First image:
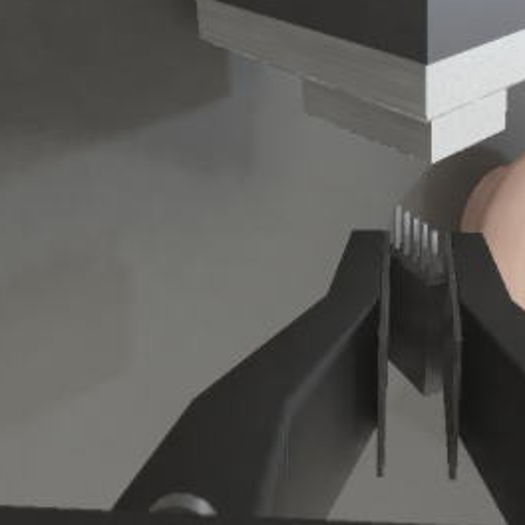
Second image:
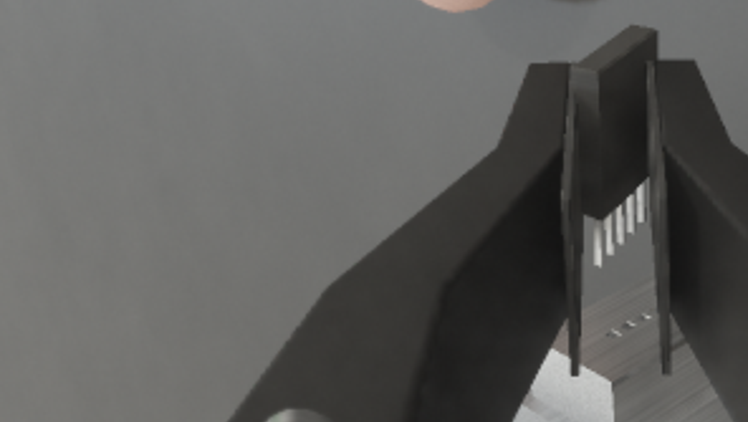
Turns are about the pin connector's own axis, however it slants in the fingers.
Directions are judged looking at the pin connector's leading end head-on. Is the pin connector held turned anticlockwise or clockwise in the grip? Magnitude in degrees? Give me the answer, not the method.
Anticlockwise, 30°
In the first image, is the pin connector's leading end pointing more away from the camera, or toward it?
Toward
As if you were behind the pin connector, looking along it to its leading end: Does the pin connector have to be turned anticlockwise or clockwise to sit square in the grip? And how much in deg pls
Anticlockwise, 30°
